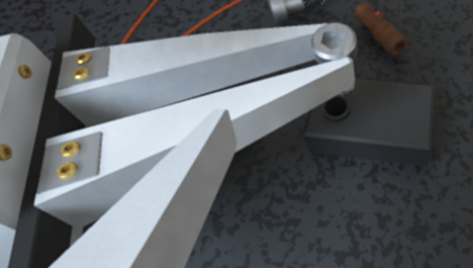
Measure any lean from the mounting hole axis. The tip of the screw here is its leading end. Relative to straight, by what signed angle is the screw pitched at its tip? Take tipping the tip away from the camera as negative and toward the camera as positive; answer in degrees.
-5°

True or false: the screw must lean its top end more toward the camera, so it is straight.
False

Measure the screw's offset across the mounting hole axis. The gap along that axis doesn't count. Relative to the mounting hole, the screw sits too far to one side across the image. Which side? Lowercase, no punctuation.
right

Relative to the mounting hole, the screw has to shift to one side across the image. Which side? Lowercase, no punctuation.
left
